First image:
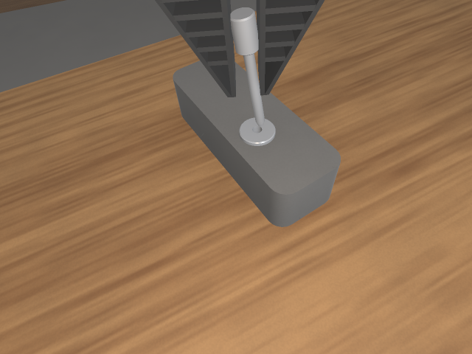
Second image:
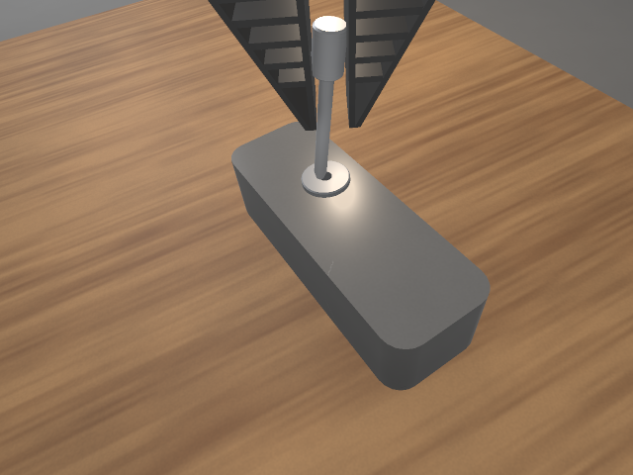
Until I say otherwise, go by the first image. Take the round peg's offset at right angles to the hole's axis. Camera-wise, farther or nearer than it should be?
Farther

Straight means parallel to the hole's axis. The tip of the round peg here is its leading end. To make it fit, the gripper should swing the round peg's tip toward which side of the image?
Left

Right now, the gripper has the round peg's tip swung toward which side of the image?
Right

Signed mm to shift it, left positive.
1.6 mm

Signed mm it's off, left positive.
-1.6 mm

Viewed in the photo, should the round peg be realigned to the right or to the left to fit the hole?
Left
